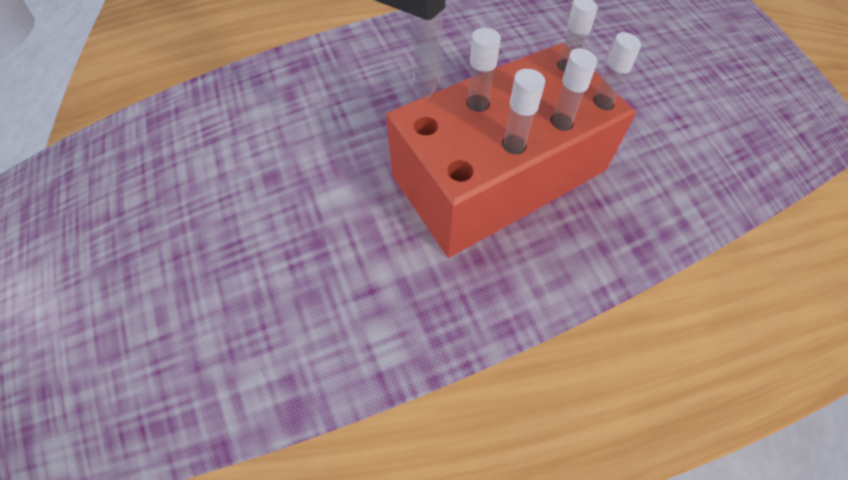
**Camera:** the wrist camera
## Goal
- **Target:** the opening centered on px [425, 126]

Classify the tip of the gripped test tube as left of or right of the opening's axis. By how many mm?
0 mm
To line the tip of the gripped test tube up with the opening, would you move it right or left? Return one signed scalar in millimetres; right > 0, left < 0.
0
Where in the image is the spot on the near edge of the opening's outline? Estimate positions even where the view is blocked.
[425, 135]
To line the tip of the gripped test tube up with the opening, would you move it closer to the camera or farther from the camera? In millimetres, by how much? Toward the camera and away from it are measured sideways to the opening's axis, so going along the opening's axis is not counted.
Farther, 10 mm
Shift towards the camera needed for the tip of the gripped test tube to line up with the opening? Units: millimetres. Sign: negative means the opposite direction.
-10
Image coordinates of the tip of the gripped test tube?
[426, 95]
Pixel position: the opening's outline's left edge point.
[413, 126]
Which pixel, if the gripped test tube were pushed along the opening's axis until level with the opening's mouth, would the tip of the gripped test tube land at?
[426, 146]
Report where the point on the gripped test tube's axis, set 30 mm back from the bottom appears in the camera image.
[426, 29]
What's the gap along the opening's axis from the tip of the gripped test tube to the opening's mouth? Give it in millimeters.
29 mm
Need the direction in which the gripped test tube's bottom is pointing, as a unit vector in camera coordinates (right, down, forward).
[0.01, 0.44, 0.90]
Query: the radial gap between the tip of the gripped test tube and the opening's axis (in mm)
10 mm
